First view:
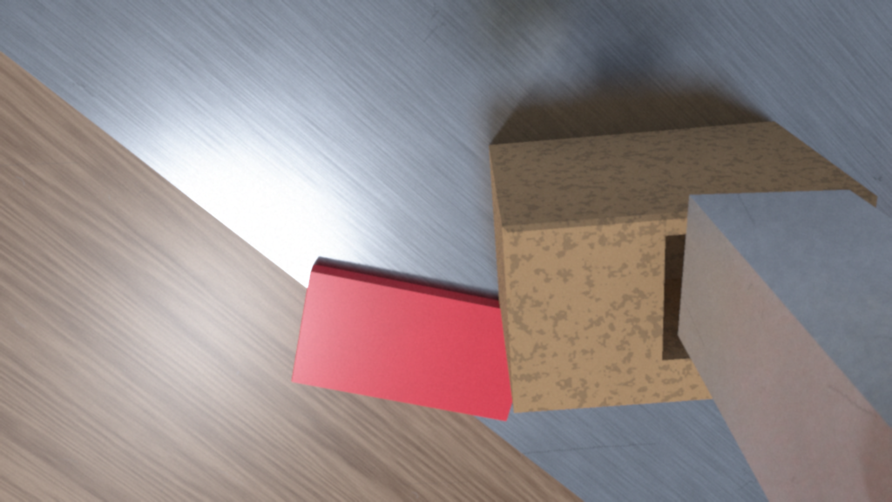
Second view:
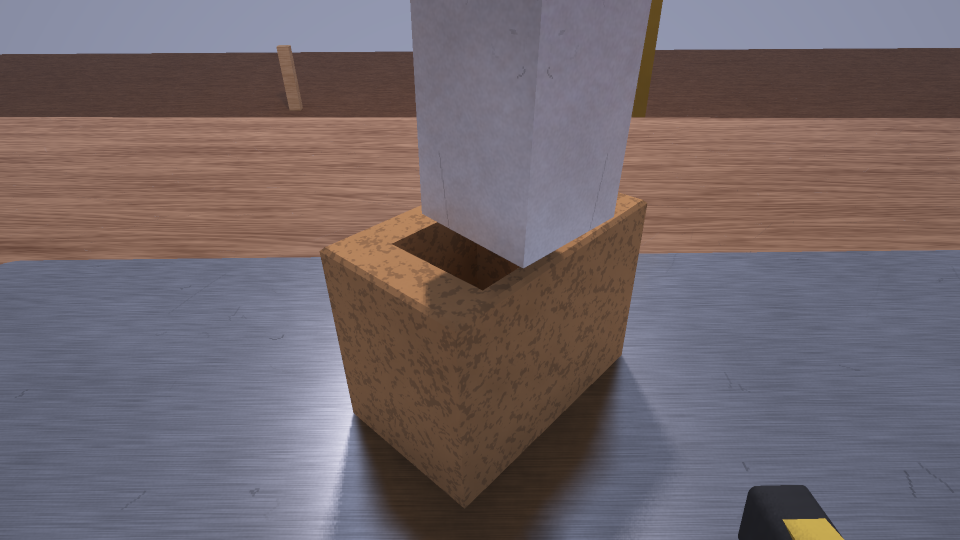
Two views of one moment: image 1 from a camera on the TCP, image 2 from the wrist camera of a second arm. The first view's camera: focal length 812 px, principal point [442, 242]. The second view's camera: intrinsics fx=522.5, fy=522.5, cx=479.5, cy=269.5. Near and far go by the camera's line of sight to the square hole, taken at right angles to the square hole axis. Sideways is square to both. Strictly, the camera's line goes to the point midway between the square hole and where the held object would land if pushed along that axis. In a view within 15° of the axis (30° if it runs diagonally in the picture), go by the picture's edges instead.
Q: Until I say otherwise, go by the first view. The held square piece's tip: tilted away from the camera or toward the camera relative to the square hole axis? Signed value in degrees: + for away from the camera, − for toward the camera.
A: 2
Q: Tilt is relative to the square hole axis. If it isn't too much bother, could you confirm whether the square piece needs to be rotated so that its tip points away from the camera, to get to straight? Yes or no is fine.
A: No
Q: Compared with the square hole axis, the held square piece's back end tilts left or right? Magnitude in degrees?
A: 1° right
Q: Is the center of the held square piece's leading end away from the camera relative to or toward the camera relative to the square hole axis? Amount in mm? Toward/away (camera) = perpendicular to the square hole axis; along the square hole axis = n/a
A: 11.1 mm toward
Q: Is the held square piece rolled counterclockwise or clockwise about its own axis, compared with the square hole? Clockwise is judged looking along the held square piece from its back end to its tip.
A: clockwise
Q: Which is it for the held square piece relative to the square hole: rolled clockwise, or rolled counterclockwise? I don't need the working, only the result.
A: clockwise
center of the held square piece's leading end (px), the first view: [760, 265]
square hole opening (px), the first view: [734, 294]
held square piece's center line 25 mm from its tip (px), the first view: [807, 317]
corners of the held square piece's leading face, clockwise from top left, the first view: [689, 194], [849, 189], [827, 330], [678, 335]
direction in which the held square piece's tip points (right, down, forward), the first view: [0.01, -0.37, 0.93]
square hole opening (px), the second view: [478, 240]
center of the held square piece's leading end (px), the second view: [517, 215]
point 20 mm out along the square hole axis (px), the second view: [477, 172]
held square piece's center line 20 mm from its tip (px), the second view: [522, 136]
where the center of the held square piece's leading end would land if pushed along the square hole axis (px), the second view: [516, 259]
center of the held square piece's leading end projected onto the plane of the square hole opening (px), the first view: [741, 241]
